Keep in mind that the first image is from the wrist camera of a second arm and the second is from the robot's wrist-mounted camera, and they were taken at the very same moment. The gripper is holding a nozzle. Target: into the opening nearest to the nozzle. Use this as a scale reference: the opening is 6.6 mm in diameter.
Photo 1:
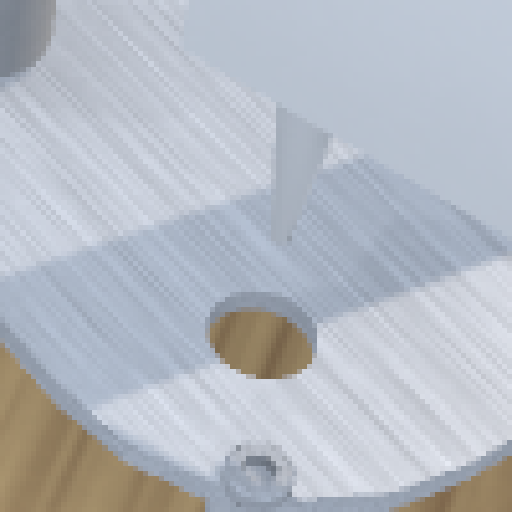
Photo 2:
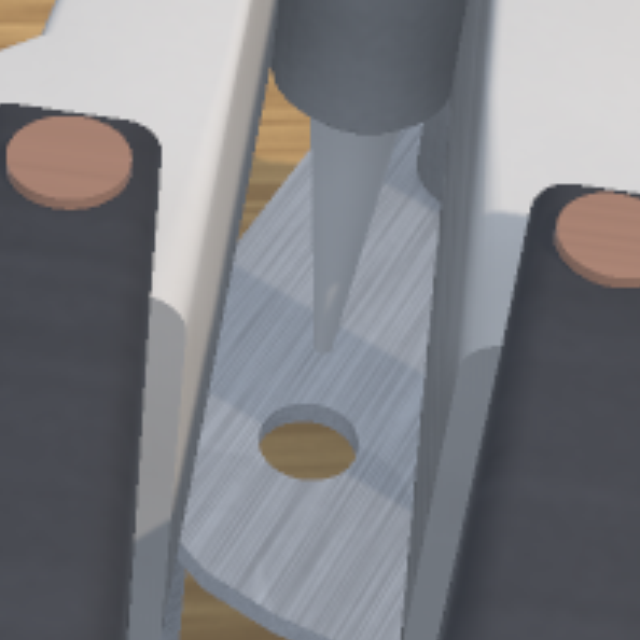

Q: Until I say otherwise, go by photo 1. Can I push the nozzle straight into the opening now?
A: Yes. It's lined up and straight, so guide it straight in.
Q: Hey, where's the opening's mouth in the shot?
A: (262, 334)
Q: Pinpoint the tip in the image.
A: (280, 236)
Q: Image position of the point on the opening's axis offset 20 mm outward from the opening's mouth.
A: (314, 106)
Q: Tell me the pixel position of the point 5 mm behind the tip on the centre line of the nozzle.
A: (293, 179)
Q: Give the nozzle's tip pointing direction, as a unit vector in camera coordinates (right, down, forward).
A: [0.00, 0.72, 0.70]
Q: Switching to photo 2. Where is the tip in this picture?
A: (323, 347)
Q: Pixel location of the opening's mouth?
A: (308, 441)
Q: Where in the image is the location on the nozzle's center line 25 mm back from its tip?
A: (367, 38)
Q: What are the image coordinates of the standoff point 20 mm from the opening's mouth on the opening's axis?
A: (340, 220)
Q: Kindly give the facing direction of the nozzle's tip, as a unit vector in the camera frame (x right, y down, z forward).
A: [-0.14, 0.73, 0.67]
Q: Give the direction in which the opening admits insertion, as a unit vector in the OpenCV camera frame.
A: [-0.14, 0.72, 0.68]
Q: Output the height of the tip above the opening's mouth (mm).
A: 8.8 mm
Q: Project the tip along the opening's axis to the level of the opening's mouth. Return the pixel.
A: (310, 438)
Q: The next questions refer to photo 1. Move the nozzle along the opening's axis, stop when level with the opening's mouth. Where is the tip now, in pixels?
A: (259, 331)
